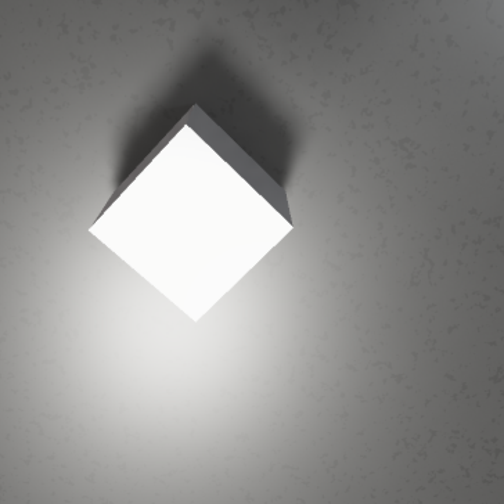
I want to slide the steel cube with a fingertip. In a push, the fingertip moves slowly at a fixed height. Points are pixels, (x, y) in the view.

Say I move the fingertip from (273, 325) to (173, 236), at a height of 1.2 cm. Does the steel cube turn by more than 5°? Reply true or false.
true
